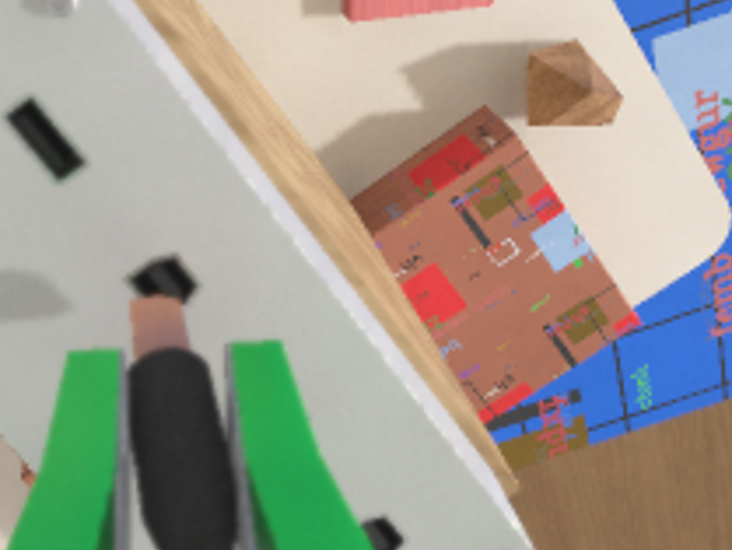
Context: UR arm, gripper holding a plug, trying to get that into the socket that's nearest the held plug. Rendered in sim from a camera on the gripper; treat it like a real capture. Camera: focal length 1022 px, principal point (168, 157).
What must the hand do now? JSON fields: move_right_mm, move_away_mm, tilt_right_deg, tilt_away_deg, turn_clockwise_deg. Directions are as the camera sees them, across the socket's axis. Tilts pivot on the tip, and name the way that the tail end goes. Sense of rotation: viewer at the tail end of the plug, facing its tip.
{"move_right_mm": 1.6, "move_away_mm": -1.5, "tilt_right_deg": -7, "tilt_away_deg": -16, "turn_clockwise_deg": -34}
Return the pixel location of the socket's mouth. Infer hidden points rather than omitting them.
(165, 285)
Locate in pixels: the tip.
(155, 316)
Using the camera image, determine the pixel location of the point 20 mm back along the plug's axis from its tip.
(175, 422)
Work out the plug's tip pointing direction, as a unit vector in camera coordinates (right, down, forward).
[-0.14, -0.55, 0.82]
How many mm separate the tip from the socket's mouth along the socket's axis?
7 mm
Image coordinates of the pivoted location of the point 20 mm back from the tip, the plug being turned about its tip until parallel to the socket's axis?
(156, 387)
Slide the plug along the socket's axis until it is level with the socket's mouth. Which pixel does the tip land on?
(154, 295)
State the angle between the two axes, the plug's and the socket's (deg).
17.6
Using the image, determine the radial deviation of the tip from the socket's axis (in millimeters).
2
